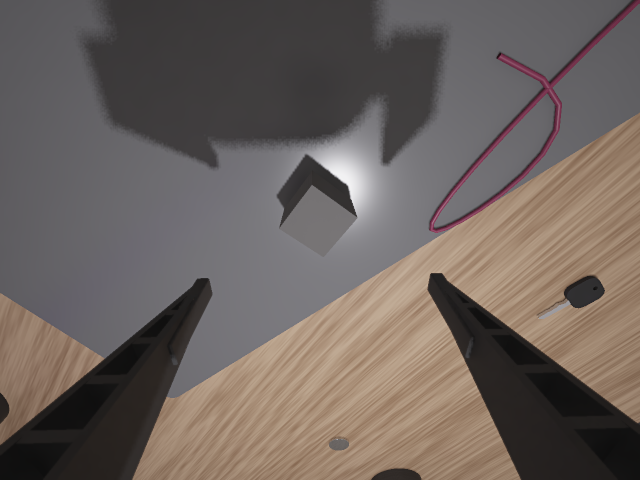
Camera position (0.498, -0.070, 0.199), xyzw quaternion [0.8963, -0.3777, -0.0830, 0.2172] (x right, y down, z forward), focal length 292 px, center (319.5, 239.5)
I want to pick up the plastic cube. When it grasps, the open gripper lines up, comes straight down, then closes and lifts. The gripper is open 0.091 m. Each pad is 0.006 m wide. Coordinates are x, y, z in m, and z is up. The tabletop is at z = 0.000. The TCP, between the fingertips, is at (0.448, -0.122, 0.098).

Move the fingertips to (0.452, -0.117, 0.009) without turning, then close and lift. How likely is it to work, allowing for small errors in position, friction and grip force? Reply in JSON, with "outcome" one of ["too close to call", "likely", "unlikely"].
{"outcome": "too close to call"}

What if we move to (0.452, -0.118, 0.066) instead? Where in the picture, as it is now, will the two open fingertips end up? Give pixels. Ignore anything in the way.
(229, 240) and (409, 236)

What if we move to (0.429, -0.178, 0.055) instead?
(290, 314) and (433, 310)

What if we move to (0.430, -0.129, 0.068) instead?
(220, 279) and (389, 275)

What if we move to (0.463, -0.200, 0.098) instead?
(363, 359) and (548, 354)

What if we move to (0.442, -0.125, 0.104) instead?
(205, 306) and (426, 301)

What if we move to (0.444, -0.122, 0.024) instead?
(244, 221) and (384, 218)

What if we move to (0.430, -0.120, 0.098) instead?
(184, 307) and (393, 302)

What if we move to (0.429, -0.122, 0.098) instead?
(186, 311) and (393, 307)
